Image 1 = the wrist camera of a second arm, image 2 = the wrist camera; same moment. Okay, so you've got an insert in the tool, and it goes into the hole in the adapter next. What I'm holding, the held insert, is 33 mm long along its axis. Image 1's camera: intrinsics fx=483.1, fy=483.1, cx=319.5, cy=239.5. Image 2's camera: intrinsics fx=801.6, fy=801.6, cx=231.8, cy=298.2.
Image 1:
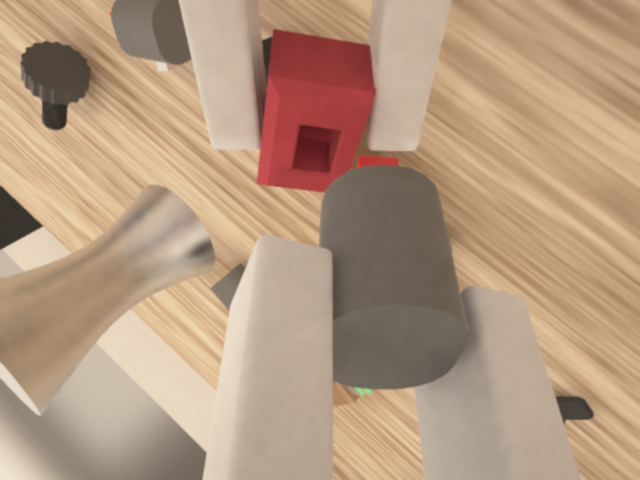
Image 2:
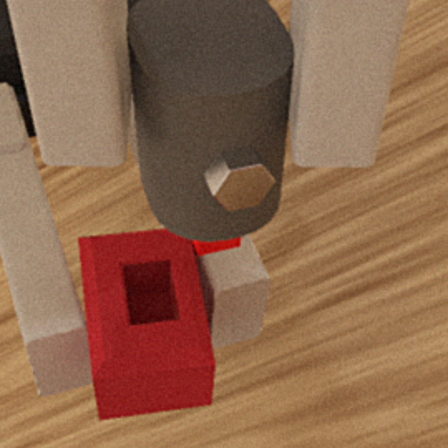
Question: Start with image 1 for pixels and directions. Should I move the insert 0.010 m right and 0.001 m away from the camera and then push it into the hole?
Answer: No. That move goes the wrong way. Swing the insert's back end 5° away from the camera, pivoting on its tip. Twist it 7° clockwise, as seen from its back end. Shift the insert 0.010 m left and 0.001 m away from the camera. Then slide it straight in.
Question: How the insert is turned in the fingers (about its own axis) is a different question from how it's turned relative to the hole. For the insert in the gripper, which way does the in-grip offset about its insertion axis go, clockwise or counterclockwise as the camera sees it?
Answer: counterclockwise
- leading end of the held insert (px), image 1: (374, 178)
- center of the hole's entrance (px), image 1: (315, 151)
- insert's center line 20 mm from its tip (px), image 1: (382, 271)
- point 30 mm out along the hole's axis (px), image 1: (315, 293)
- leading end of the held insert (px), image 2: (209, 228)
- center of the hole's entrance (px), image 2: (150, 290)
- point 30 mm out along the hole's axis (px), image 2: (146, 153)
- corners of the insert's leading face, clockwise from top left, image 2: (181, 210), (219, 201), (239, 247), (198, 256)
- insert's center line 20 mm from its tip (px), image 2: (209, 122)
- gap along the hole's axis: 0.009 m
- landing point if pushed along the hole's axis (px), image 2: (207, 262)
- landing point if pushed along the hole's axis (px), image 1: (370, 143)
